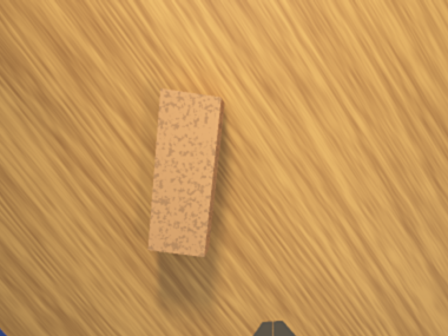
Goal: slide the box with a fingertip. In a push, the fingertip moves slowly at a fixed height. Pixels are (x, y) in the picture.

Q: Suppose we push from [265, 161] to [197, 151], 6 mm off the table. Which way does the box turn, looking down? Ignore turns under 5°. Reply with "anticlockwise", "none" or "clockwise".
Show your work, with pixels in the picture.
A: In the picture, it goes mostly left.
The center of mass is at [186, 175].
The push's line passes above the center of mass.
Pushing left, above the center of mass, turns it counterclockwise.
Answer: anticlockwise
